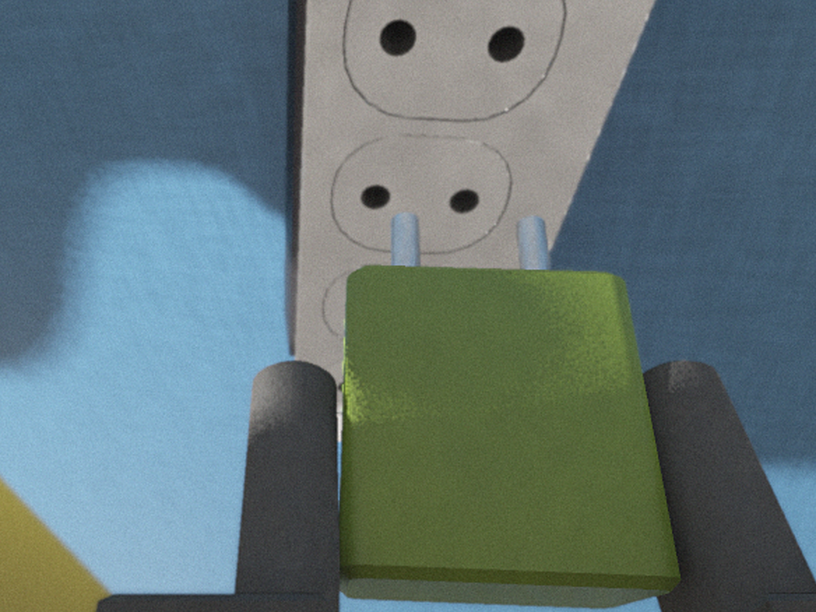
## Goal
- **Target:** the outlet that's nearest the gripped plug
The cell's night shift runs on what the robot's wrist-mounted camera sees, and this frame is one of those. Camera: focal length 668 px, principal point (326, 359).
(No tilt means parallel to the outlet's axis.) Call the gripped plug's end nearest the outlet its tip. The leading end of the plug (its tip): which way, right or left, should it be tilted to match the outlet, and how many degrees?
Left, 6°
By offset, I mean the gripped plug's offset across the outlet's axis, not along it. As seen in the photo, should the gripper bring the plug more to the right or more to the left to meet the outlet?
It should bring it more to the right.
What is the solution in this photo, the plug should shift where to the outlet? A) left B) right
B
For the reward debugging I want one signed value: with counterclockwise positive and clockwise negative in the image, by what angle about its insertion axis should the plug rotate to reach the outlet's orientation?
-3°
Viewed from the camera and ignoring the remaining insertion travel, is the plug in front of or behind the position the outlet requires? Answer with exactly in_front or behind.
behind
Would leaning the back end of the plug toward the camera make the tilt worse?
No
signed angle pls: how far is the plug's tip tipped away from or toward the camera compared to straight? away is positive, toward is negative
-12°
